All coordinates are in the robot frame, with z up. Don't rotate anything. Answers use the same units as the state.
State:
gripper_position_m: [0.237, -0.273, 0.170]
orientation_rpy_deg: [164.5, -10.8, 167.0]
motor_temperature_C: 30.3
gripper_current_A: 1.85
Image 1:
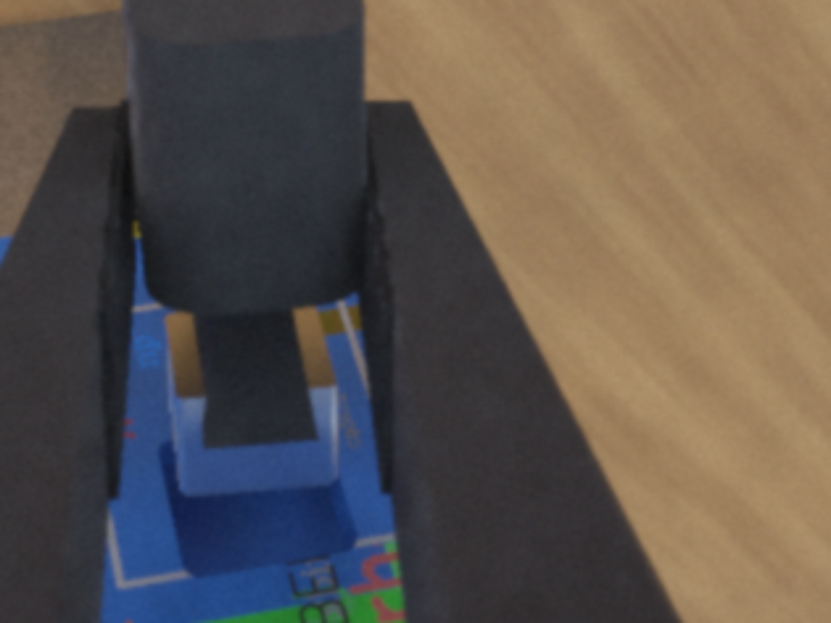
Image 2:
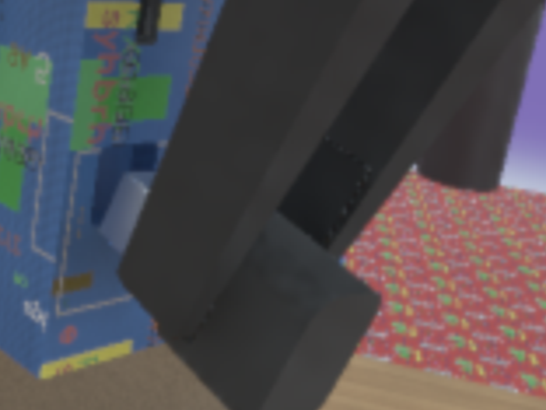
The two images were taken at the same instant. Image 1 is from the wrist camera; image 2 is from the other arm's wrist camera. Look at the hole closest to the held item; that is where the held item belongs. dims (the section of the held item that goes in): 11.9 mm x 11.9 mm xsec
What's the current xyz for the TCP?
[0.237, -0.273, 0.170]
